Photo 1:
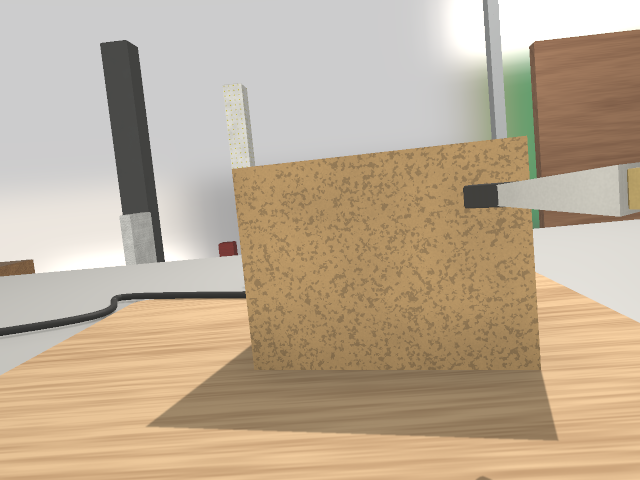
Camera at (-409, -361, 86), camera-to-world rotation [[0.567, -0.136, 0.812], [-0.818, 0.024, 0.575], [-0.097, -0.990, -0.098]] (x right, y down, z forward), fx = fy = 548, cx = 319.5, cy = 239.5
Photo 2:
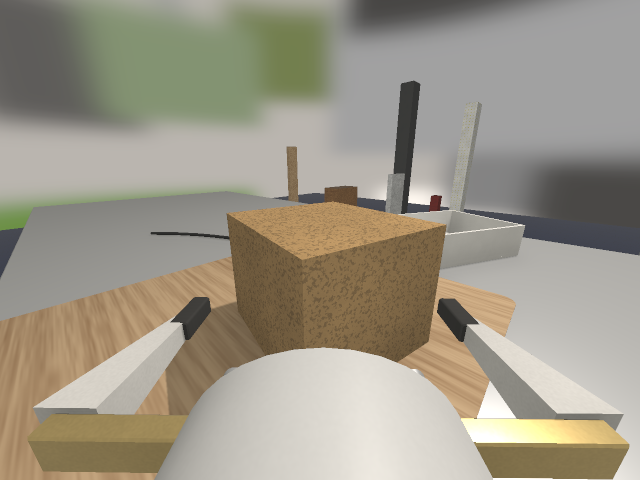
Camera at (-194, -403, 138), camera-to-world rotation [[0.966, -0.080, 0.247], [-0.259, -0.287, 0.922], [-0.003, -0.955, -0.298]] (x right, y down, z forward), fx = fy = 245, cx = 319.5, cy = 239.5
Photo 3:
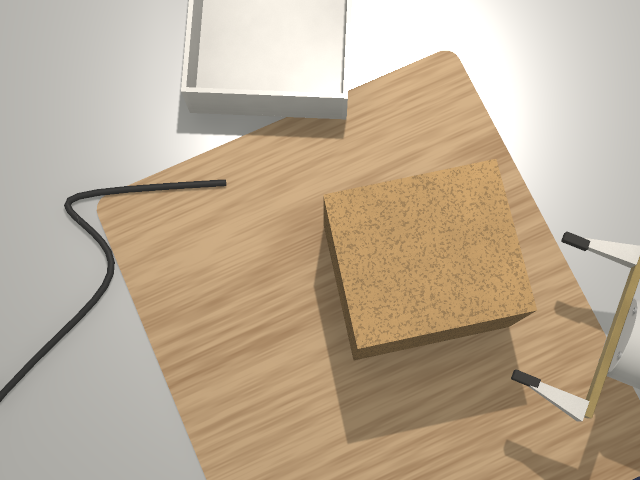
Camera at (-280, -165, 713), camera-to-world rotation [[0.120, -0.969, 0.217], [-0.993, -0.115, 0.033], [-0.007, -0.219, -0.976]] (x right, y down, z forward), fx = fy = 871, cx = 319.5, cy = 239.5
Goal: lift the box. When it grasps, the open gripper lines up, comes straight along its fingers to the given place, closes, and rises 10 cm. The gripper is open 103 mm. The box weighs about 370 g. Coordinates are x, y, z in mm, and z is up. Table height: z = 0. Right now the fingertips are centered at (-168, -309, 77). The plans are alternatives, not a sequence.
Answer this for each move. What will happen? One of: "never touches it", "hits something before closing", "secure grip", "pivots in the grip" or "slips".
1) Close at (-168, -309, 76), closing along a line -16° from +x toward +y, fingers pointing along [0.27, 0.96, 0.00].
never touches it
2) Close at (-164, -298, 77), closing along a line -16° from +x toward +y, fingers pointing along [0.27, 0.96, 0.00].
slips
